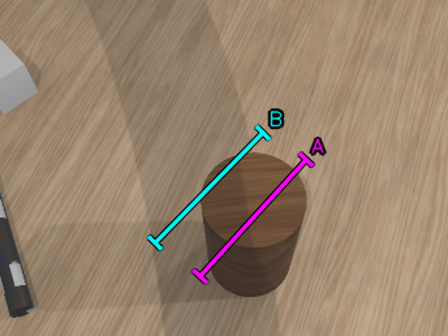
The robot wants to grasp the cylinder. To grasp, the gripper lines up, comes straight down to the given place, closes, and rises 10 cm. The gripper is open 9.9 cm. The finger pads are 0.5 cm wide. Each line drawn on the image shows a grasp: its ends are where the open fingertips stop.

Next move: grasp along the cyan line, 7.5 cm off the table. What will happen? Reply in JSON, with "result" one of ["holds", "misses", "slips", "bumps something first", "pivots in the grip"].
{"result": "slips"}
